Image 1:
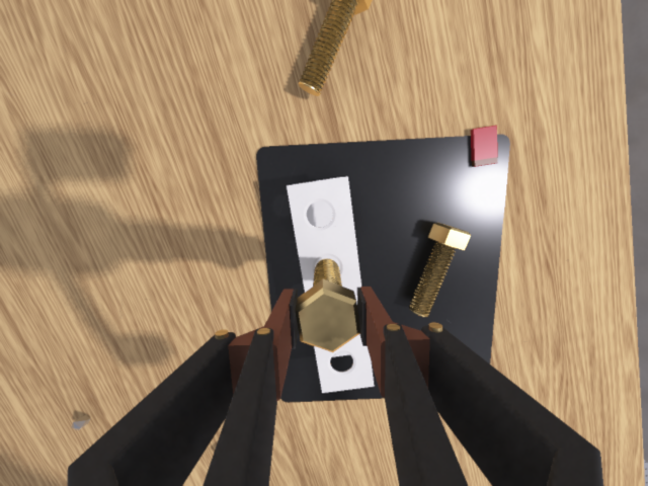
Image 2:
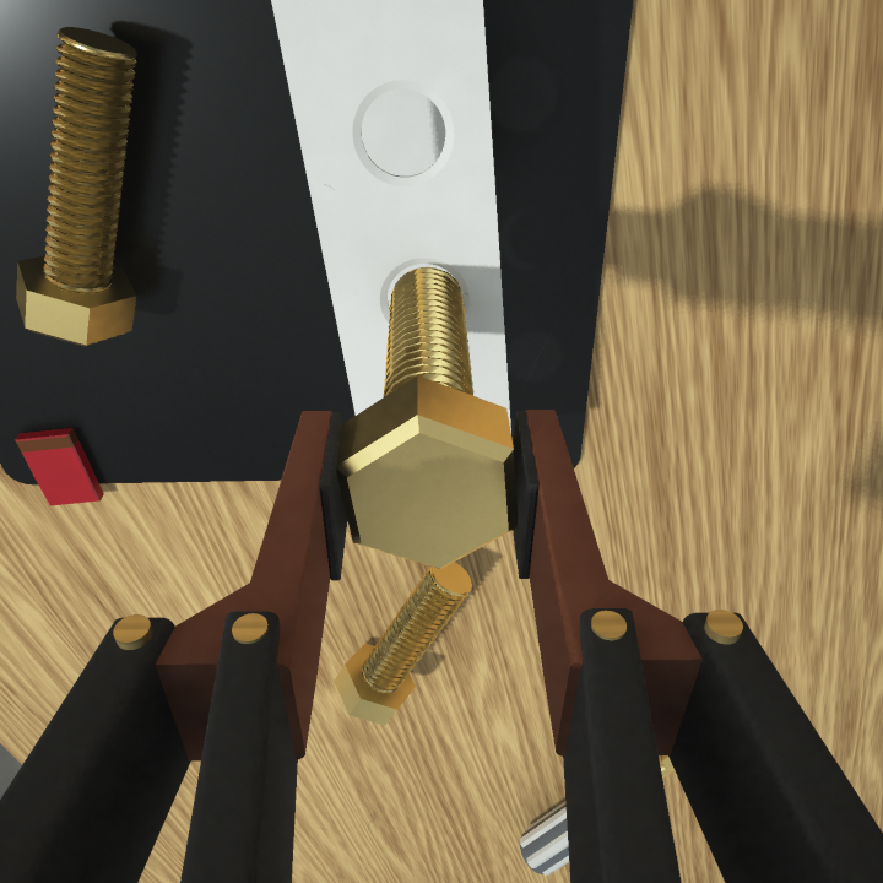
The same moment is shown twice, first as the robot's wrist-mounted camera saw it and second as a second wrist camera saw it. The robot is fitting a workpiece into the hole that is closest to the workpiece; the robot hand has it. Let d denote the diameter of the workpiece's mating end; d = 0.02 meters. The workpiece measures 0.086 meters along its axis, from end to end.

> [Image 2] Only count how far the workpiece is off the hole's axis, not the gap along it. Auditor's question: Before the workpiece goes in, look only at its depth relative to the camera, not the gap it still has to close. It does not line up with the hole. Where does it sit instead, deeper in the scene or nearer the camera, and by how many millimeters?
Nearer the camera, 1 mm

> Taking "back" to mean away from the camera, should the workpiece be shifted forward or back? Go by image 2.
back
